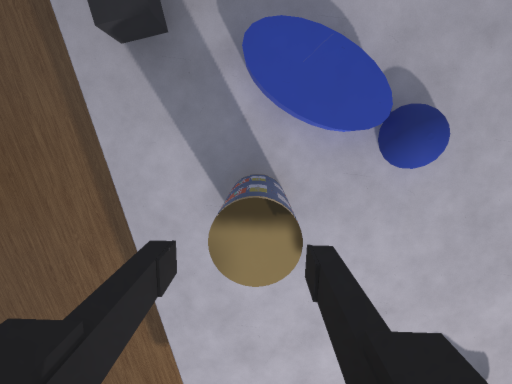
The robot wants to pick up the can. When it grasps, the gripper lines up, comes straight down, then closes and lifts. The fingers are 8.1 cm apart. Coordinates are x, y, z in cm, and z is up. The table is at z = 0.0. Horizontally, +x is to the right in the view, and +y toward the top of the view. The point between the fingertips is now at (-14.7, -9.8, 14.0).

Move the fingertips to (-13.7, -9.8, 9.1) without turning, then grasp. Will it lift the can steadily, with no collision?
Yes.

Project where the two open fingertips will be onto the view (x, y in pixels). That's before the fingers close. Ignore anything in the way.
(209, 230) and (308, 233)

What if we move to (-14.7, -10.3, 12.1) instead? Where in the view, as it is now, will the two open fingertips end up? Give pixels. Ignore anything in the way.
(186, 251) and (300, 255)

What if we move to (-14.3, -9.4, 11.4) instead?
(194, 235) and (306, 239)

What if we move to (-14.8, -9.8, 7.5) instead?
(200, 223) and (292, 226)

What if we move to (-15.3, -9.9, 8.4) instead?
(191, 228) and (287, 231)
